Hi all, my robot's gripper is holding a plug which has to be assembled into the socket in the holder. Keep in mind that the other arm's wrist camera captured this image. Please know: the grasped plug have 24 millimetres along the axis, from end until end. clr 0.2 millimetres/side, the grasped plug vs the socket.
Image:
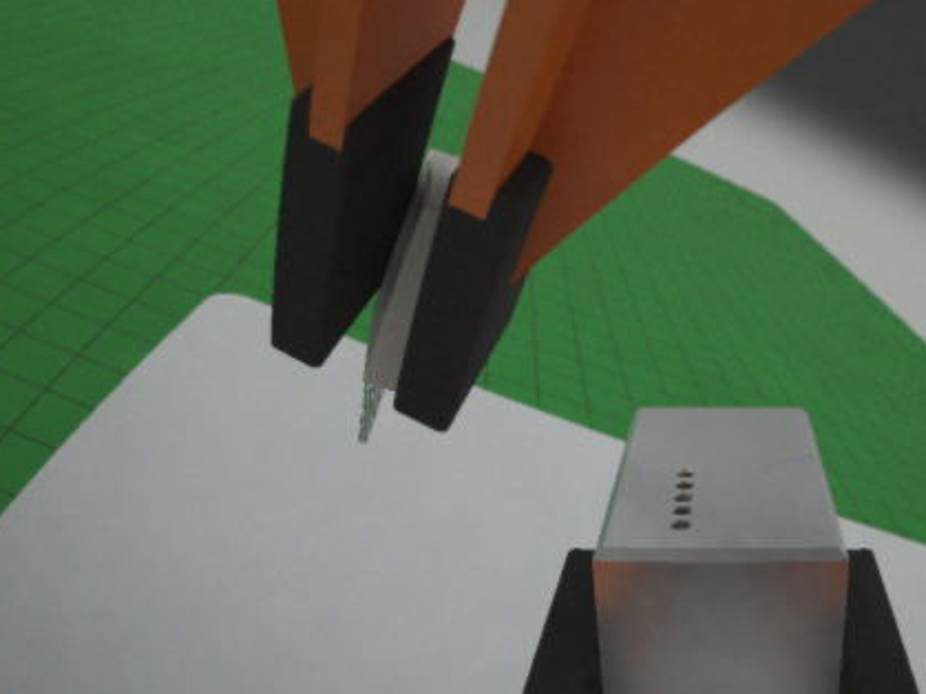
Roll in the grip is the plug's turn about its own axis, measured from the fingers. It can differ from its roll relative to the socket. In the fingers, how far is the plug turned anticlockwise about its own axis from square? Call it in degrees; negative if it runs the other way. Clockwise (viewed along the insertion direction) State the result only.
+21
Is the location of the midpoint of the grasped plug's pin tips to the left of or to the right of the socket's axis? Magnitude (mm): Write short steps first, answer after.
Tip at (365, 407), socket at (683, 497)
Gap along the axis ≈ 5.6 mm
Pushed straight in, it lands at (373, 461)
Its miss has a component of 306.0 px to the left
Scale that way ≈ 11.02 px/mm
Offset = 306.0 / 11.02 = 27.8 mm
Answer: 27.8 mm left
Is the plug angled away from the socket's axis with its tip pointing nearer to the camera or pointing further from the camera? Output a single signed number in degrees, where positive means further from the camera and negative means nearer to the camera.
+17
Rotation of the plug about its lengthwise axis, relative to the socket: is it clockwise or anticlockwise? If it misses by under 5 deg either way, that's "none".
anticlockwise
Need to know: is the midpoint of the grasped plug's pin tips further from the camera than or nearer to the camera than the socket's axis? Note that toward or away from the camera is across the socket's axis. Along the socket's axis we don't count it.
further
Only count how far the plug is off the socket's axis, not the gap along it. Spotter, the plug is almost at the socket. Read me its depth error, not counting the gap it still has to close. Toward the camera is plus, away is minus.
-14.2 mm
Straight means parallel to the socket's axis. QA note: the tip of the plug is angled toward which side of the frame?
Left
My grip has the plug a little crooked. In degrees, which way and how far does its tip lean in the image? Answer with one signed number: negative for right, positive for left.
24°
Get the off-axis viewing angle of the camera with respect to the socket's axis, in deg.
65
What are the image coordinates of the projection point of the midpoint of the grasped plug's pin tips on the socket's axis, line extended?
(682, 435)
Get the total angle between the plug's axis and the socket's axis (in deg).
29
